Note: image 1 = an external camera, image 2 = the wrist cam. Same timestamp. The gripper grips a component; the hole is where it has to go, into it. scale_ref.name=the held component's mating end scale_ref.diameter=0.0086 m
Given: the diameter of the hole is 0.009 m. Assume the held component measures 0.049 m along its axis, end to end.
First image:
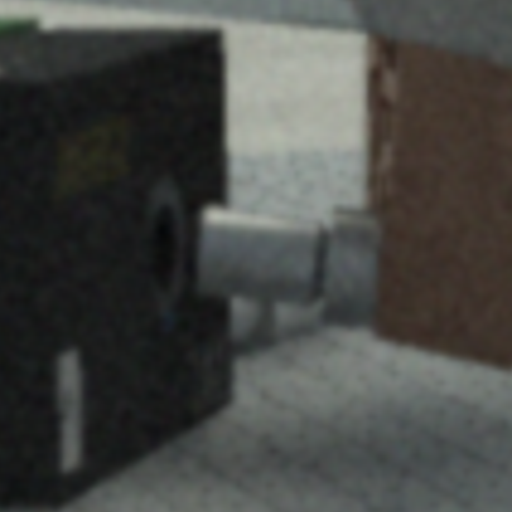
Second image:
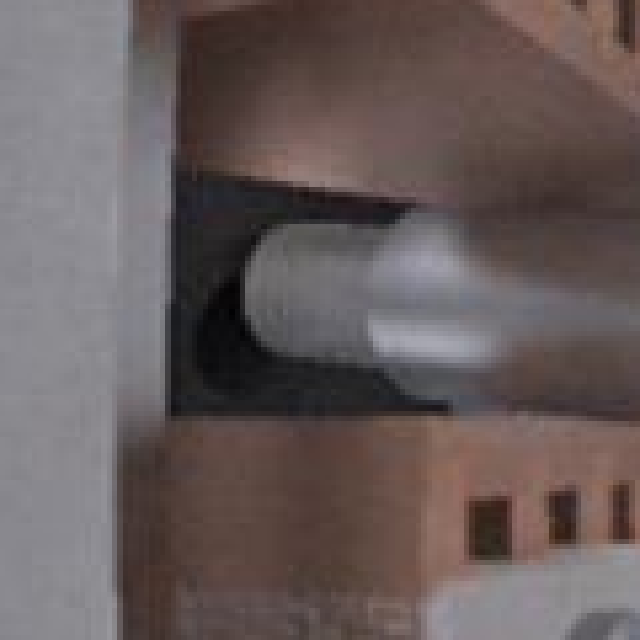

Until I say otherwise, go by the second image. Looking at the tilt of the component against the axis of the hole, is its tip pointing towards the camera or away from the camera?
towards
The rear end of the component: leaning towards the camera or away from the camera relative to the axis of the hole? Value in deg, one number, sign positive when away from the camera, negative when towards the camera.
4.3
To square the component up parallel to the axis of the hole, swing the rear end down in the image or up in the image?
down
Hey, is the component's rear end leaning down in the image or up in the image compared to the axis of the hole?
up
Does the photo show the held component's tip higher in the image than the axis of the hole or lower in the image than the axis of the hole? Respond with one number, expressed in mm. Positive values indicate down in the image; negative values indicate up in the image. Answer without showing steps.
-3.6
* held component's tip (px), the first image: (189, 248)
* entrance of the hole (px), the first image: (164, 247)
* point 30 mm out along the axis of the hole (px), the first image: (458, 249)
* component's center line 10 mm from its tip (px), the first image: (288, 260)
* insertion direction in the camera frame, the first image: [-0.97, 0.03, 0.26]
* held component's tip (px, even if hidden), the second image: (281, 288)
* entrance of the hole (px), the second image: (250, 335)
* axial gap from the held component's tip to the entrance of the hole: 1.6 mm
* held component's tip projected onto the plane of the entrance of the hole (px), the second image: (268, 283)
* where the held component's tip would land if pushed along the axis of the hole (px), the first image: (174, 248)
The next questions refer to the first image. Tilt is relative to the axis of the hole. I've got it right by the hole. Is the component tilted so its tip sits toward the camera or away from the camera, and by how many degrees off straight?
Tip toward the camera, 12.2°
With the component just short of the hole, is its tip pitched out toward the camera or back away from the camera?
Out toward the camera
